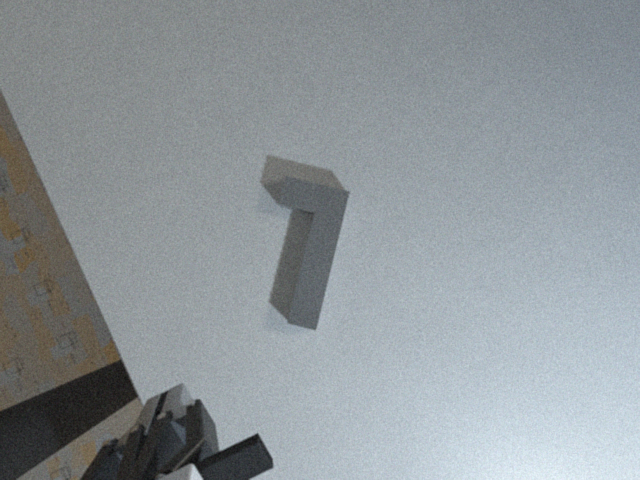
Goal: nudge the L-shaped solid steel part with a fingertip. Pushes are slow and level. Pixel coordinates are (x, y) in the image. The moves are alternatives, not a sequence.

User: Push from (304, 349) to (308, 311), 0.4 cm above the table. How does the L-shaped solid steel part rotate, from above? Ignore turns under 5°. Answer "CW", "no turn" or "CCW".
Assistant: no turn

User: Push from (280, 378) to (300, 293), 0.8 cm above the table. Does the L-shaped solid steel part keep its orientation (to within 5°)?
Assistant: Yes.

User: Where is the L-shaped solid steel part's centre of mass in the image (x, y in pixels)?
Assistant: (314, 244)

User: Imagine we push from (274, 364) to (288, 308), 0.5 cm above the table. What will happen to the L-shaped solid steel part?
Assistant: It slides along with almost no turn.

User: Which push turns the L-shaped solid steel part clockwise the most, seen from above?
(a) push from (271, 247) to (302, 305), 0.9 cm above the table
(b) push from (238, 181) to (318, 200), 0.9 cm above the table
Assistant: (b)

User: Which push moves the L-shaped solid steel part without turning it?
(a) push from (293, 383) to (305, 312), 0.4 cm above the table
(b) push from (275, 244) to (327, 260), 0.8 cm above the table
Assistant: (a)

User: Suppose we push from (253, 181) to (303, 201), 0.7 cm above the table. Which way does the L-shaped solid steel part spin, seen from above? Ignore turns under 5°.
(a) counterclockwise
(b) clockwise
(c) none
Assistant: b

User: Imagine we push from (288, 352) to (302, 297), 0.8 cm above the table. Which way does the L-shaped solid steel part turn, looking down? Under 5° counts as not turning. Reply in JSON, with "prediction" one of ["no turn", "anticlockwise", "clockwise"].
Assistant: {"prediction": "no turn"}

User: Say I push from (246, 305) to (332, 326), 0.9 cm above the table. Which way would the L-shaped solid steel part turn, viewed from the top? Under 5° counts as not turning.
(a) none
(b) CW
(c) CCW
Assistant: c

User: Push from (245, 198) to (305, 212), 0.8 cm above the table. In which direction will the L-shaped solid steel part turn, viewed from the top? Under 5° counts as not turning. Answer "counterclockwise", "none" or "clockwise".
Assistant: clockwise
